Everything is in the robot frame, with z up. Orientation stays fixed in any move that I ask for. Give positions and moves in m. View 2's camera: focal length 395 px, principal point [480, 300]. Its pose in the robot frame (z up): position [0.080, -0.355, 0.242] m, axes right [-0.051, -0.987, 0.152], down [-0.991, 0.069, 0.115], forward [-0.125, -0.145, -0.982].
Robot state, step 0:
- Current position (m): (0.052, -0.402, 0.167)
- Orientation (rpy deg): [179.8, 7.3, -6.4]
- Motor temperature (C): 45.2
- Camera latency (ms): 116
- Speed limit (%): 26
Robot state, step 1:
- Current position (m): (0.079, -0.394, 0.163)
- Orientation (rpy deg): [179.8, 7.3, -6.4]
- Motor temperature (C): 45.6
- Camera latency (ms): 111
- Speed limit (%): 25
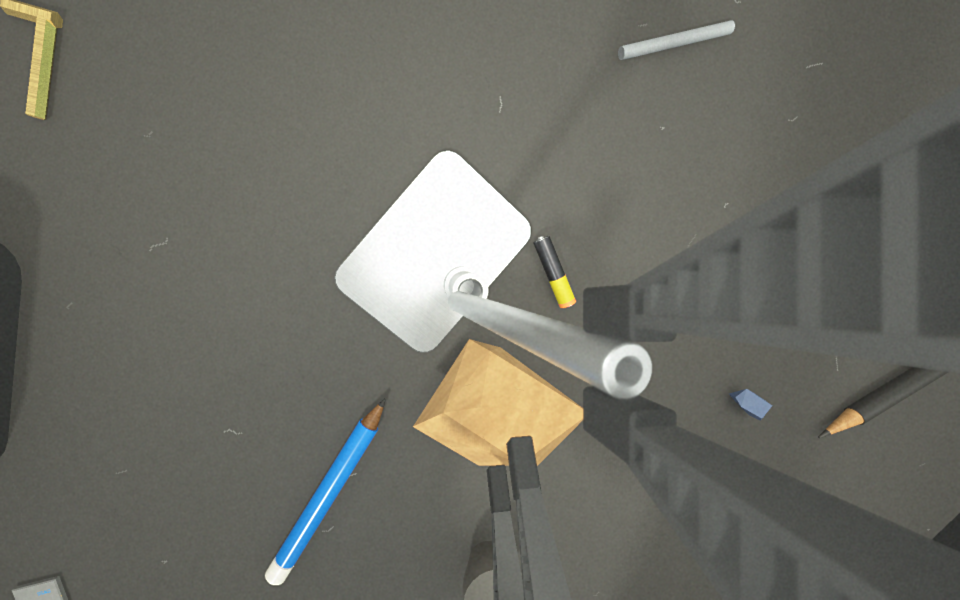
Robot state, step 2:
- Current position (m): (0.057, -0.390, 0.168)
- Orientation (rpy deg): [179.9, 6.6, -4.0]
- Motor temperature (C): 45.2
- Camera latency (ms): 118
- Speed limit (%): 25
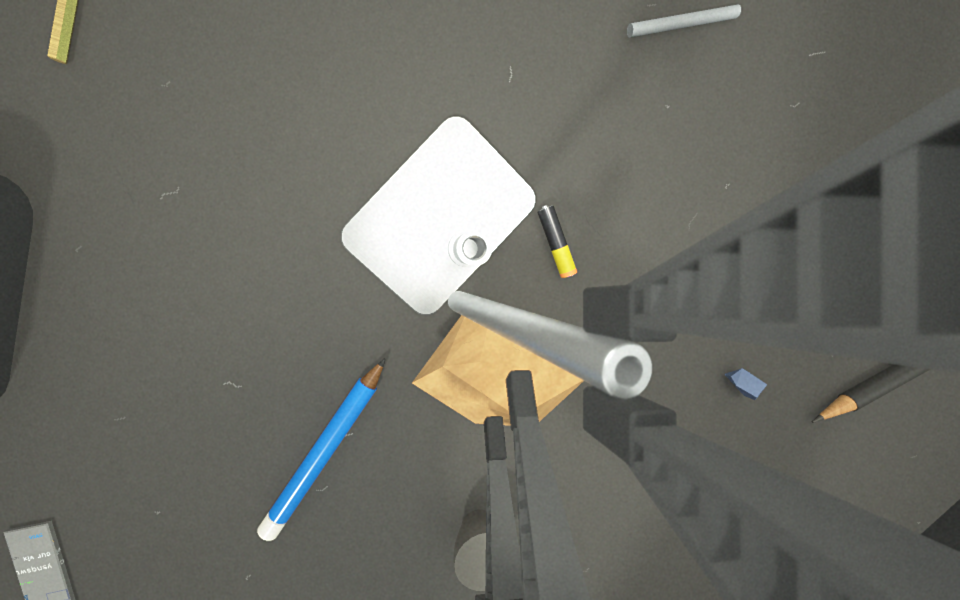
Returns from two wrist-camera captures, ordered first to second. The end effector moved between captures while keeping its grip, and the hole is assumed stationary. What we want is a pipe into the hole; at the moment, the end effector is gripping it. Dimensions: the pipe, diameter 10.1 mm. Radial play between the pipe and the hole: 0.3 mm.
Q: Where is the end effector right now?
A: (0.057, -0.390, 0.168)

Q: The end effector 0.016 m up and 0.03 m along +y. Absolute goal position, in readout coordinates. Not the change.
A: (0.057, -0.360, 0.184)
